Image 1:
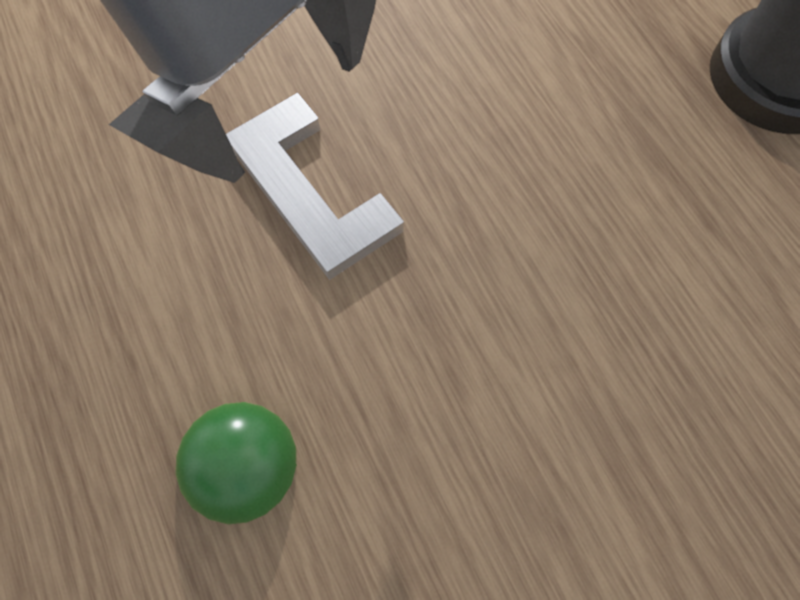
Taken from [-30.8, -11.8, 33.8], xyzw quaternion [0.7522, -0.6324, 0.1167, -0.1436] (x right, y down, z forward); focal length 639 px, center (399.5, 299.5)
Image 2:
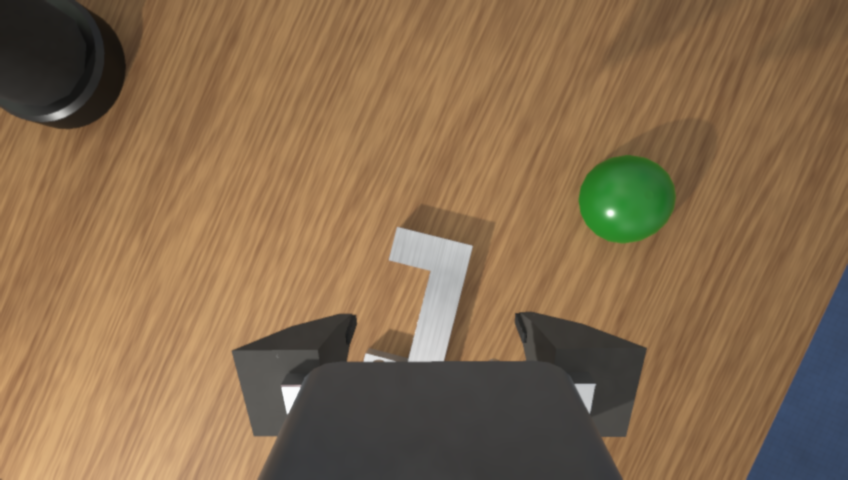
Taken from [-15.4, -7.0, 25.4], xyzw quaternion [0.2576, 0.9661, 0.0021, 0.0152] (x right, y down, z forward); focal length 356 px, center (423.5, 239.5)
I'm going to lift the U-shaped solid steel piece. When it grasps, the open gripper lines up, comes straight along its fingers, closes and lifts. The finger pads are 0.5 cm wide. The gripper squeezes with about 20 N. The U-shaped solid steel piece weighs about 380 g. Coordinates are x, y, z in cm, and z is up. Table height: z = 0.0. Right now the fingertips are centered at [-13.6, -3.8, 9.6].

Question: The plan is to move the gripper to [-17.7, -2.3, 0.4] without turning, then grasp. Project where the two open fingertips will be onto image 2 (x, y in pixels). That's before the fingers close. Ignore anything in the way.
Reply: [446, 278] and [546, 277]

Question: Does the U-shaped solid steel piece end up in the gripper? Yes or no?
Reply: No

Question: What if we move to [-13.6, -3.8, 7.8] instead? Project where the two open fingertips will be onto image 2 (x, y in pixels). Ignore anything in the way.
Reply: [365, 310] and [506, 308]

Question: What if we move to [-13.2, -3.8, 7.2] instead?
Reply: [361, 311] and [497, 310]

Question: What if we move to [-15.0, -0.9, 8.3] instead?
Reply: [417, 351] and [564, 350]

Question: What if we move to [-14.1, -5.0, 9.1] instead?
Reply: [356, 288] and [508, 286]
